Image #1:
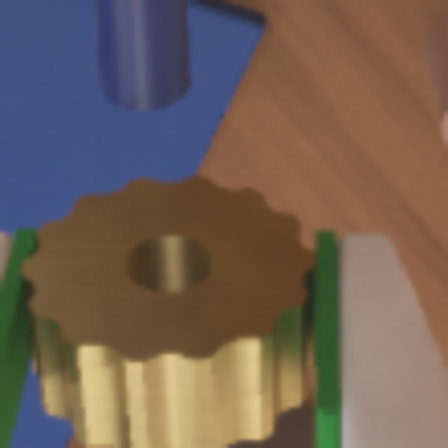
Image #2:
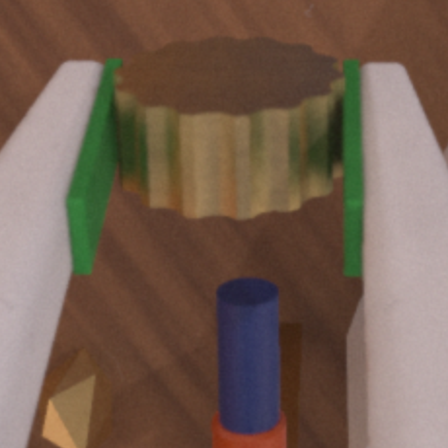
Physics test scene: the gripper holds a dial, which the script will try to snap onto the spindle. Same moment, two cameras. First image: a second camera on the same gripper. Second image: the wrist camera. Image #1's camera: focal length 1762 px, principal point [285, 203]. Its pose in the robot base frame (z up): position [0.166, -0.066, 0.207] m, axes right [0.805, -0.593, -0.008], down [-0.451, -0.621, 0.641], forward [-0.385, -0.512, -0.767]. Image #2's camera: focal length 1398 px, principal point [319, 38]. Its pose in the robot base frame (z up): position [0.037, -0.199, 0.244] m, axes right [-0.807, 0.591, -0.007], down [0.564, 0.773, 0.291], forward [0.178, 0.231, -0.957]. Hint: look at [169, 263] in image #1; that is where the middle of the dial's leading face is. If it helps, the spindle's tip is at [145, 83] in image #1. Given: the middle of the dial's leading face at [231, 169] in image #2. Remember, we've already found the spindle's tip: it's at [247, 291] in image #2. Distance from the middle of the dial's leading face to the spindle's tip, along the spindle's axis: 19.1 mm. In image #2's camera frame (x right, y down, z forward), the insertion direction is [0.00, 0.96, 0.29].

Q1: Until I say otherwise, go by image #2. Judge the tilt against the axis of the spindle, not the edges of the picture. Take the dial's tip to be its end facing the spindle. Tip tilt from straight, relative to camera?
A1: 2.1° away from the camera.
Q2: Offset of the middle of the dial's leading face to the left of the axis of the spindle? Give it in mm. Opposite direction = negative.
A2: +1.8
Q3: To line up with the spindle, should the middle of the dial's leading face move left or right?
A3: right
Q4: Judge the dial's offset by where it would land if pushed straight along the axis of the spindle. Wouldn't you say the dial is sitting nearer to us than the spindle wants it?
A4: Yes
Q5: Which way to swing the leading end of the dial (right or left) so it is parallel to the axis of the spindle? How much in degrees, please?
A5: 0.4 degrees left
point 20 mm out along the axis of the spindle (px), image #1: [155, 245]
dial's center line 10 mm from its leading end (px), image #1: [173, 339]
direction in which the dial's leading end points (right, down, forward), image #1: [0.00, -0.79, -0.61]
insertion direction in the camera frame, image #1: [0.00, -0.77, -0.64]
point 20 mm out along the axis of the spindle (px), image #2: [245, 152]
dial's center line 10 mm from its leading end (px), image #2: [229, 96]
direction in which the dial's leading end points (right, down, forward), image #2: [0.00, 0.95, 0.33]
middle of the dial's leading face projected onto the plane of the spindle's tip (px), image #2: [233, 303]
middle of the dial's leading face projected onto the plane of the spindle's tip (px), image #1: [160, 106]
